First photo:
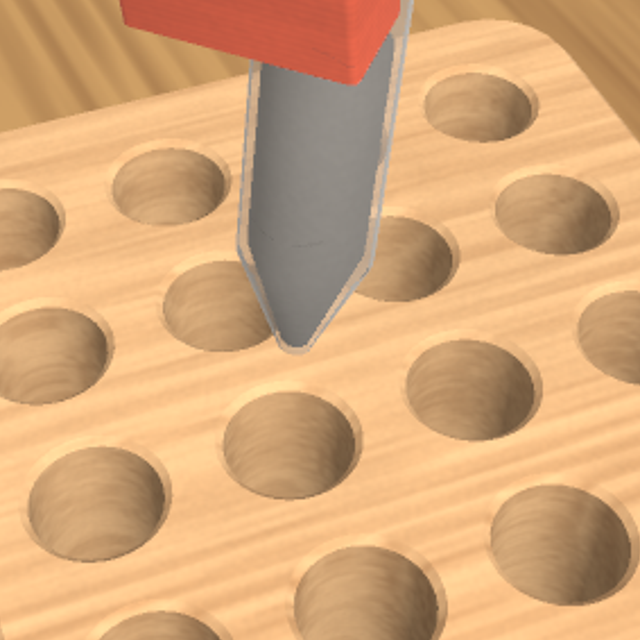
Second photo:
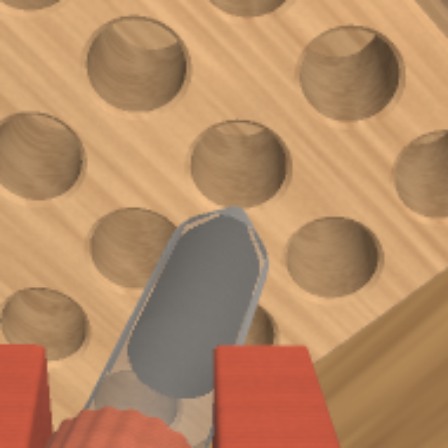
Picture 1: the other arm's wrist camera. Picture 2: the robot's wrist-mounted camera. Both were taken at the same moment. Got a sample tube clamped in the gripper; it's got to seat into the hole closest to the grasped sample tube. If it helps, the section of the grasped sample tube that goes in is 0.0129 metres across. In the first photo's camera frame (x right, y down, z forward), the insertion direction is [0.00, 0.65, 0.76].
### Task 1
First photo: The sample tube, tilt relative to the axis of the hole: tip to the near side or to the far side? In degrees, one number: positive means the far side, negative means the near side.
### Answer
-9
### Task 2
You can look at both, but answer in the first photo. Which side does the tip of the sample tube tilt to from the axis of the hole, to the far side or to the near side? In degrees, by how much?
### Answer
near side, 9°
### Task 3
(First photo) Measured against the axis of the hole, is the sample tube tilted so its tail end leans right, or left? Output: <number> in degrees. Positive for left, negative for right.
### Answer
-5
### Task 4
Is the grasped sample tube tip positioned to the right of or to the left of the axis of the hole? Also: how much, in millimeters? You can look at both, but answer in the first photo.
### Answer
right, 0.5 mm
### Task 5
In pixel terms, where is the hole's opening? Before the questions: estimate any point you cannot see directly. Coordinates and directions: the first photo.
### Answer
(288, 438)
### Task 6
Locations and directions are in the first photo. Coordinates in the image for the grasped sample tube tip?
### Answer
(294, 344)
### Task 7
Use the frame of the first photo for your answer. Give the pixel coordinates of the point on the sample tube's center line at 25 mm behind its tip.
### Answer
(319, 123)
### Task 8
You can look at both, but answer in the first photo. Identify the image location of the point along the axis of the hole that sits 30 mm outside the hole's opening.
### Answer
(289, 235)
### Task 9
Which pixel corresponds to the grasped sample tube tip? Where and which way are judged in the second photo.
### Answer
(235, 216)
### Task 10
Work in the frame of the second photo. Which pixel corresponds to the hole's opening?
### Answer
(238, 169)
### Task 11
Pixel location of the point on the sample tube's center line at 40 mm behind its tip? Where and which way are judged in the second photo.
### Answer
(160, 395)
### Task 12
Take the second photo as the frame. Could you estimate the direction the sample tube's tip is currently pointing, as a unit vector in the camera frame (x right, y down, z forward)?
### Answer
[0.23, -0.47, 0.86]
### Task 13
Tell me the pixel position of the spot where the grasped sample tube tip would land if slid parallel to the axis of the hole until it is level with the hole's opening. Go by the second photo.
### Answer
(236, 166)
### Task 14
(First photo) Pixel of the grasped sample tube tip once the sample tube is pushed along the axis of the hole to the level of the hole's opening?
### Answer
(294, 437)
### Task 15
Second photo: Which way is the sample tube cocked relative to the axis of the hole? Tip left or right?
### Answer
right
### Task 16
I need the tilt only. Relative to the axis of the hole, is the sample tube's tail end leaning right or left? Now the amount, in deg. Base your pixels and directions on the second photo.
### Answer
left, 10°
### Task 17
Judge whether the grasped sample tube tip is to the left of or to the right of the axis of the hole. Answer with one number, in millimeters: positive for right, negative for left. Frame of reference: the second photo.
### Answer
-0.3
